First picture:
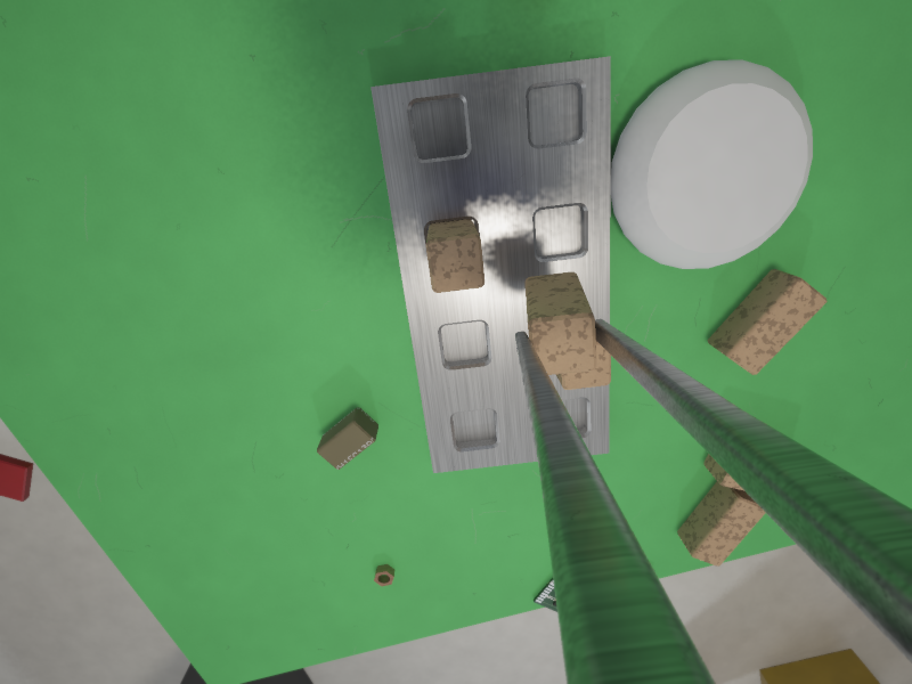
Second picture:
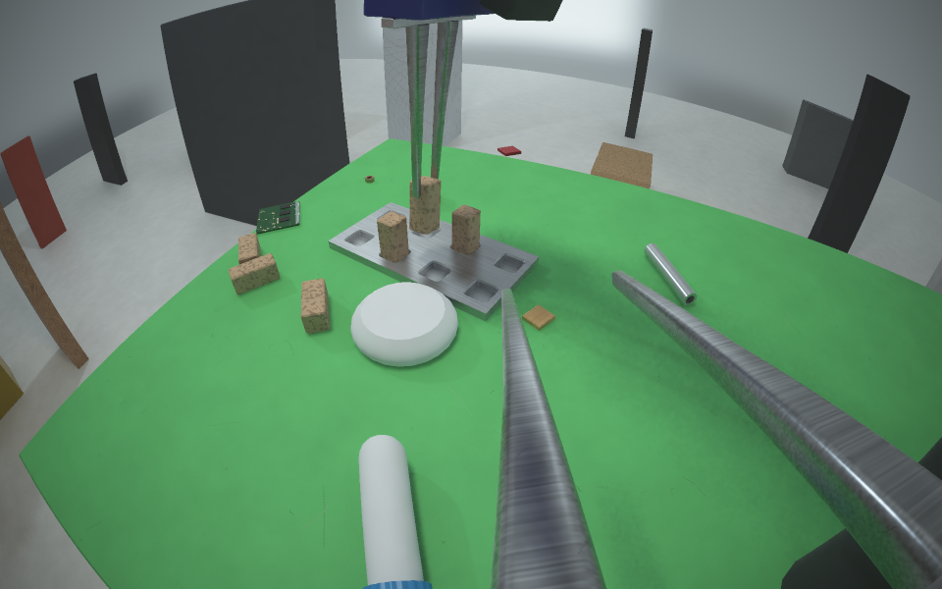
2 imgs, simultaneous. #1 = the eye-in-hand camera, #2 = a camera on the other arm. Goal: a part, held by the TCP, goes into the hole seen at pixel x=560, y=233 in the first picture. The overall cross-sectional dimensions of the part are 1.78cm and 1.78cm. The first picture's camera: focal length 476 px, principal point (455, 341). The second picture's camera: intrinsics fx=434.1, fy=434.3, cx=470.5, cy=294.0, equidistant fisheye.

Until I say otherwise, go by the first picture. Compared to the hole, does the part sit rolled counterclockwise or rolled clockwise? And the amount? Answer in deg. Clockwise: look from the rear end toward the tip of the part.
Counterclockwise, 3°
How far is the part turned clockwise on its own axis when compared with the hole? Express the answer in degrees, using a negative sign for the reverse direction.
-3
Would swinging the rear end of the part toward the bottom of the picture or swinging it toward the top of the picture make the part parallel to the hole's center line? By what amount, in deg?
Up, 4°
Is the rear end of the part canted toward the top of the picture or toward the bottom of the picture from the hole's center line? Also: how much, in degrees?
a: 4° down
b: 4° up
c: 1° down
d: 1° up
a
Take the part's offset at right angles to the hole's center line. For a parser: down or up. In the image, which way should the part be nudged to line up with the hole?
up
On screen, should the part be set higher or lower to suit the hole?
higher
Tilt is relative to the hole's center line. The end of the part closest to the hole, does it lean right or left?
It leans right.
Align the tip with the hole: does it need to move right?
Yes
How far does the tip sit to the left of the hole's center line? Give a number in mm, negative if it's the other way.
8
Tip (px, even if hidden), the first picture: (552, 297)
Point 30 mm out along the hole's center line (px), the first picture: (582, 247)
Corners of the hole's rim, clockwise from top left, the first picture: (535, 211), (584, 204), (585, 254), (537, 260)
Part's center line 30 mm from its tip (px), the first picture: (559, 332)
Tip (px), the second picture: (424, 229)
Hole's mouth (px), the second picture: (435, 270)
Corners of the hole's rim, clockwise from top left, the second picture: (418, 272), (433, 260), (452, 268), (437, 281)
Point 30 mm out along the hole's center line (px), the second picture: (434, 238)
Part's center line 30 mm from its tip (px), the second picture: (425, 192)
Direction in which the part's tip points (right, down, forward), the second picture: [-0.06, 0.84, 0.53]
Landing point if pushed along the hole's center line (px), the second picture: (425, 257)
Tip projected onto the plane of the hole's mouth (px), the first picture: (537, 279)
